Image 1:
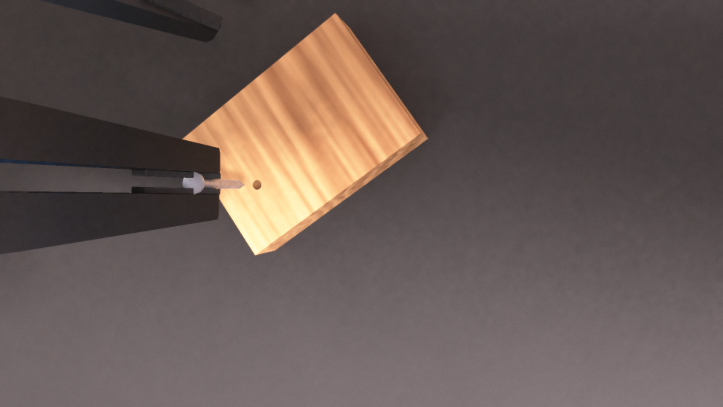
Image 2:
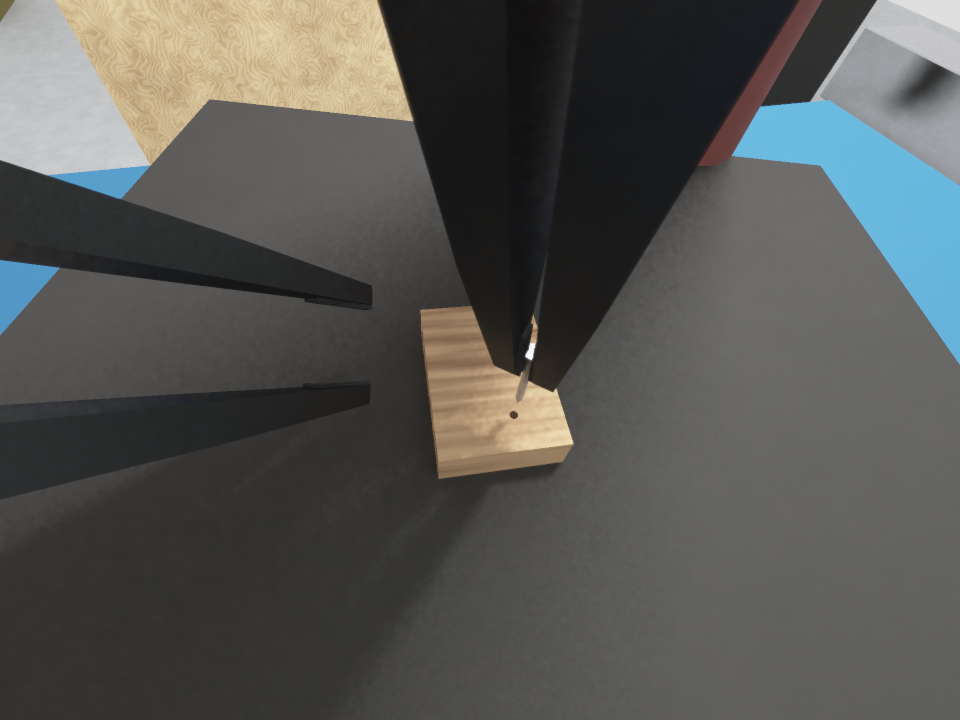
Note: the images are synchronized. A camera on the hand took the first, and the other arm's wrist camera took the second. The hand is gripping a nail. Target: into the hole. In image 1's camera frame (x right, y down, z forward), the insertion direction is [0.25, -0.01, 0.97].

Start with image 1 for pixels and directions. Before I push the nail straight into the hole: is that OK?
Yes. It's lined up and straight, so guide it straight in.
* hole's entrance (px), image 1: (257, 184)
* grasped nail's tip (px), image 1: (244, 184)
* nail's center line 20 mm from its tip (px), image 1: (212, 183)
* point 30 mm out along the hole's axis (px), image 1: (211, 183)
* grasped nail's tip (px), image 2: (517, 402)
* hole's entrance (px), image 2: (513, 414)
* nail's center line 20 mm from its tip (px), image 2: (527, 371)
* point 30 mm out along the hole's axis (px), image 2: (527, 369)
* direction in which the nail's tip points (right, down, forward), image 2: [-0.08, 0.57, 0.82]
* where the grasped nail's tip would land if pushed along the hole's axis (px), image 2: (513, 415)
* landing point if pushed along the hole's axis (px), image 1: (256, 185)
